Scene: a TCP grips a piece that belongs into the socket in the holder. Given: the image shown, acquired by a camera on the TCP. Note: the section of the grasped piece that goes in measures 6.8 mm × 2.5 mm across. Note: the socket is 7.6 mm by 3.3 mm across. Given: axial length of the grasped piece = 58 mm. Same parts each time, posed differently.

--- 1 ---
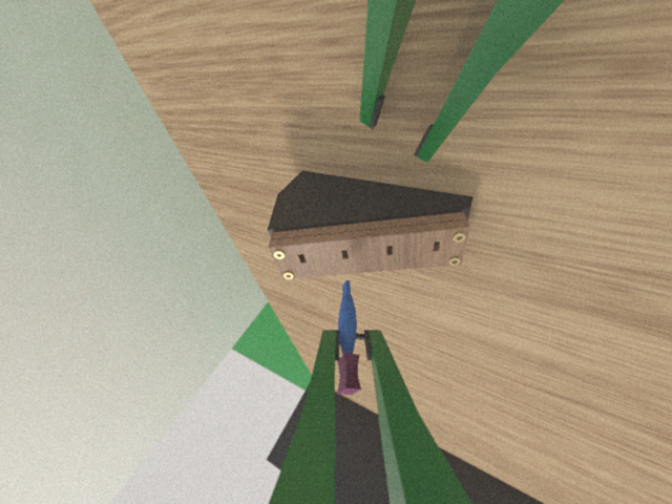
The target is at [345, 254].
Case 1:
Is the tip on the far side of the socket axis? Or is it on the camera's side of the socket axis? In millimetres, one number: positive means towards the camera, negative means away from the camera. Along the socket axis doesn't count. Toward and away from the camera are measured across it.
-8

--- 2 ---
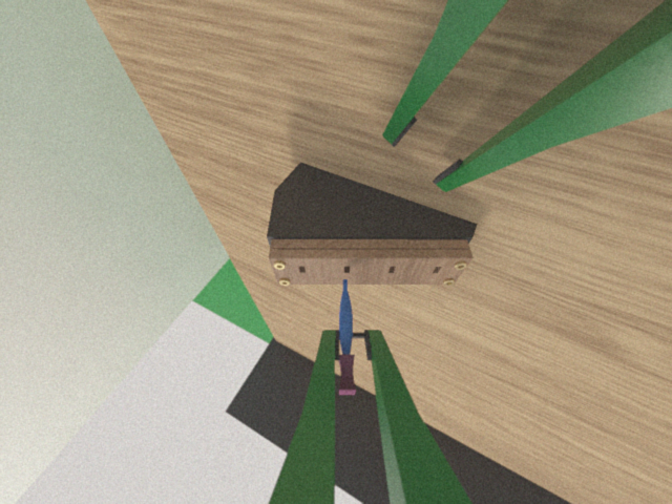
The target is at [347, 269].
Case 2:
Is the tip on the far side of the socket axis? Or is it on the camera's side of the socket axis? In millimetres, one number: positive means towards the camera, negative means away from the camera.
-1

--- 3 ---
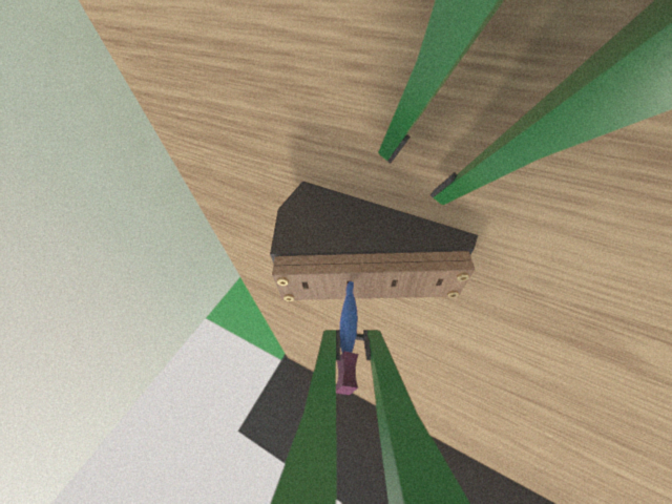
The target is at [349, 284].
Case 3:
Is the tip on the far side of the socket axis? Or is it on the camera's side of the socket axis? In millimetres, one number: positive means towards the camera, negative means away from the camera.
2

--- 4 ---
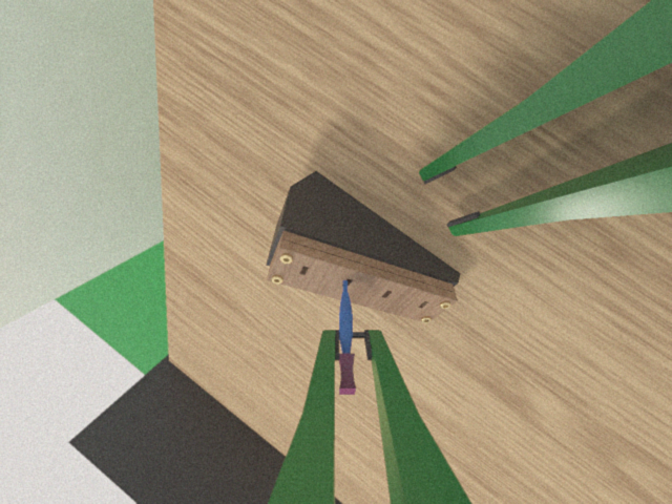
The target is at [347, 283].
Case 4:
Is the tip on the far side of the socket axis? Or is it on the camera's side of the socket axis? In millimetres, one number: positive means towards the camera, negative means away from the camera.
1

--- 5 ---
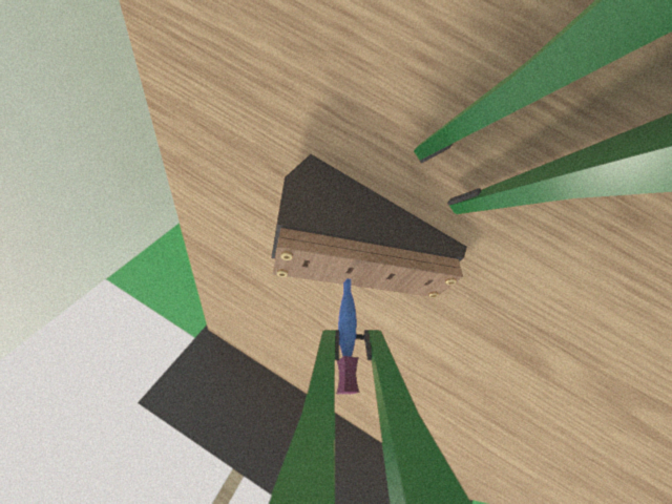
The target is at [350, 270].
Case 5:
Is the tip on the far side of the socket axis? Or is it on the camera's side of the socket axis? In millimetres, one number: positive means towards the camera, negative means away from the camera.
3

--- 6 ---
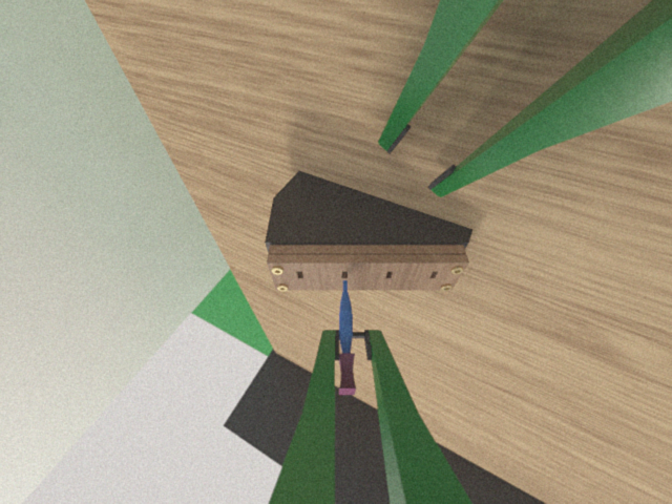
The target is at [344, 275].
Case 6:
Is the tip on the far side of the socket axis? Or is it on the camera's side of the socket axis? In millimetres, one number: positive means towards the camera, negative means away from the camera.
0

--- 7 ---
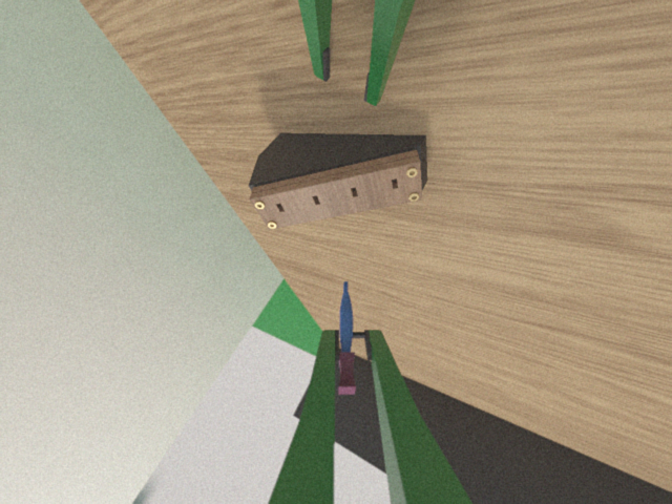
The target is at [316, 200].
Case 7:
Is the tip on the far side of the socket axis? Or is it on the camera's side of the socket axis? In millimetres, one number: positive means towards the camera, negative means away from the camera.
-13
